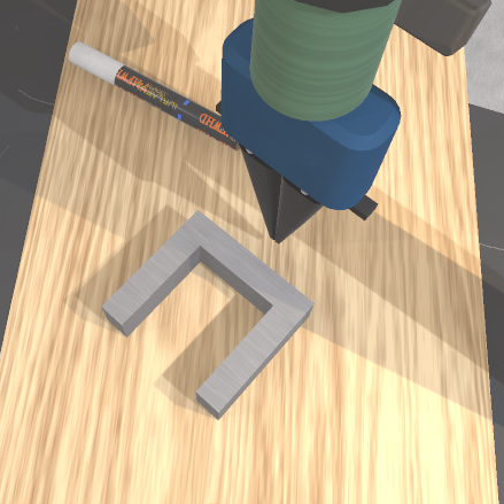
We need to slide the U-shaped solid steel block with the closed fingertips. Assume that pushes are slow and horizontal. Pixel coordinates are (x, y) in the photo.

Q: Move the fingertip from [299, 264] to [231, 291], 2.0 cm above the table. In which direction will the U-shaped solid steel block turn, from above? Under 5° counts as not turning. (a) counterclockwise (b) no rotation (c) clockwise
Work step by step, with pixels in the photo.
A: In the photo, it goes mostly left.
The center of mass is at [217, 301].
The push's line passes through the center of mass.
Pushing left, through the center of mass, slides it with almost no turn.
Answer: b
